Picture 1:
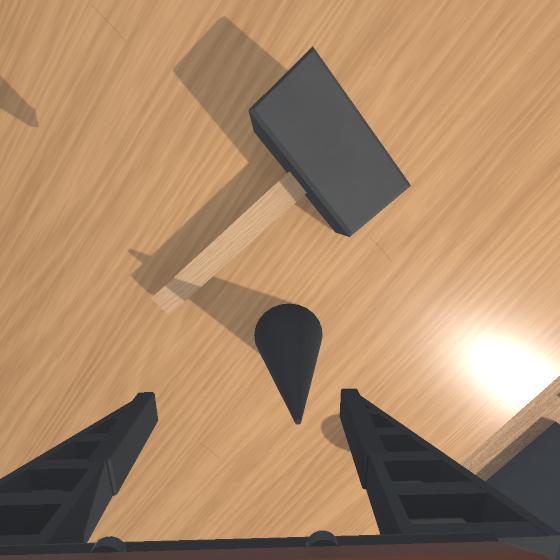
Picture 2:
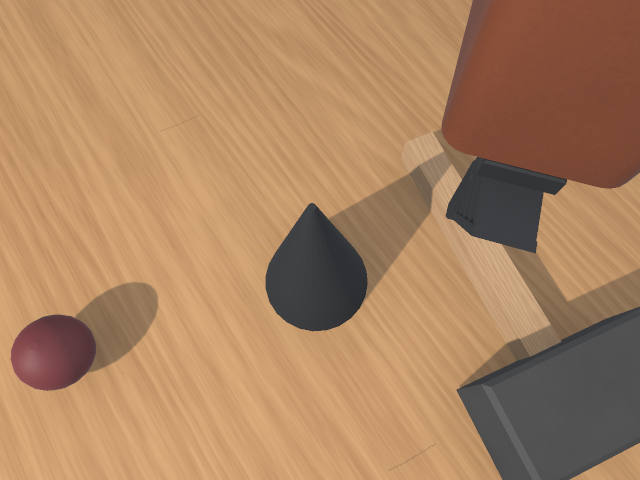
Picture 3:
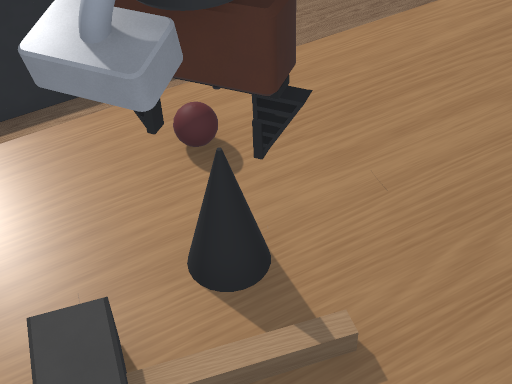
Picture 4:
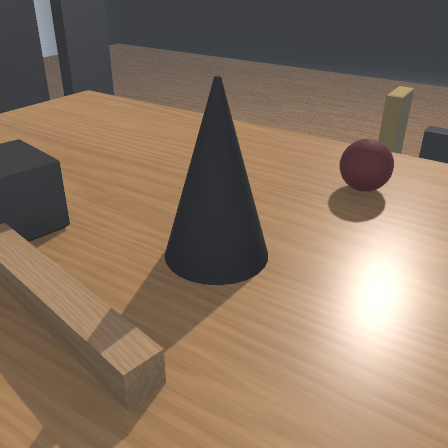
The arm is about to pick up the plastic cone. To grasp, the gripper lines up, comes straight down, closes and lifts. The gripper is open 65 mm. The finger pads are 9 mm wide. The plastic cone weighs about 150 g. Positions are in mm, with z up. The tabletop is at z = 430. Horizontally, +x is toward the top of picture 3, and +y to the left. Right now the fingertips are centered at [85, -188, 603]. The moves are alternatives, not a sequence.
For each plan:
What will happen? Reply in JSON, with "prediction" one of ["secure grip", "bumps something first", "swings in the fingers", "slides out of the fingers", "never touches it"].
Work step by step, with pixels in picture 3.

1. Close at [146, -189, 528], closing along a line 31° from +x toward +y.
Open fingertips: [201, 148] and [244, 195]
Their height above the table: 98 mm
Way in: clear.
The fingers overlap it by 20 mm from their tips.
Width at the pads: 14 mm
Once gripped, the pads press on it about 15° from head-on.
Weight: about 150 g
Center of mass: [226, 233], 0 mm horizontally from the middle of where it's gripped
The pads can hold that.
Answer: {"prediction": "secure grip"}

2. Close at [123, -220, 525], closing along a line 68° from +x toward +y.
Open fingertips: [223, 183] and [307, 204]
Their height above the table: 95 mm
Way in: a finger hits the plastic cone at [218, 159].
Answer: {"prediction": "bumps something first"}

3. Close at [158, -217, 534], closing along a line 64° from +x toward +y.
Open fingertips: [220, 142] and [298, 164]
Their height above the table: 104 mm
Way in: clear.
Between the pads: nothing. They close 13 mm to the side of it.
Answer: {"prediction": "never touches it"}

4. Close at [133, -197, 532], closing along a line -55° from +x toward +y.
Open fingertips: [193, 195] and [268, 160]
Their height above the table: 102 mm
Way in: clear.
Between the pads: nothing. They close 5 mm to the side of it.
Answer: {"prediction": "never touches it"}

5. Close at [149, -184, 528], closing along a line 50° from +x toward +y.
Open fingertips: [183, 151] and [247, 185]
Their height above the table: 98 mm
Way in: clear.
The fingers overlap it by 20 mm from their tips.
Width at the pads: 15 mm
Once gripped, the pads press on it about 15° from head-on.
Weight: about 150 g
Center of mass: [226, 233], 1 mm horizontally from the middle of where it's gripped
The pads can hold that.
Answer: {"prediction": "secure grip"}

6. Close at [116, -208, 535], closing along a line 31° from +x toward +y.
Open fingertips: [224, 165] and [271, 217]
Their height above the table: 105 mm
Way in: a finger hits the plastic cone at [221, 148].
Answer: {"prediction": "bumps something first"}
